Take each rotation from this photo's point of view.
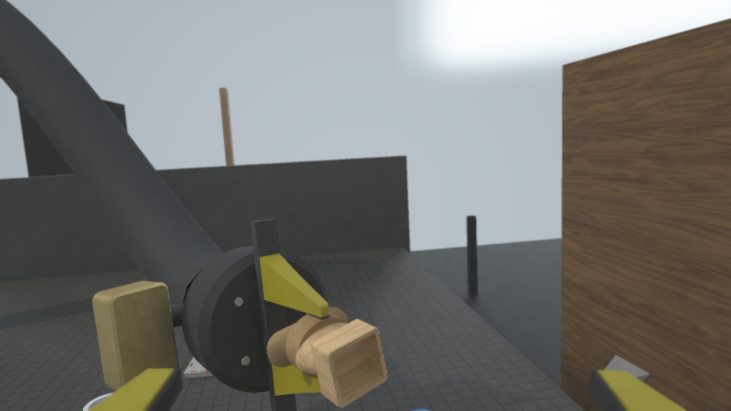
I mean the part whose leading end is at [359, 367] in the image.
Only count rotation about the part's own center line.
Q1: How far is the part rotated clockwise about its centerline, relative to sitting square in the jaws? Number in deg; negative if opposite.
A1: -10
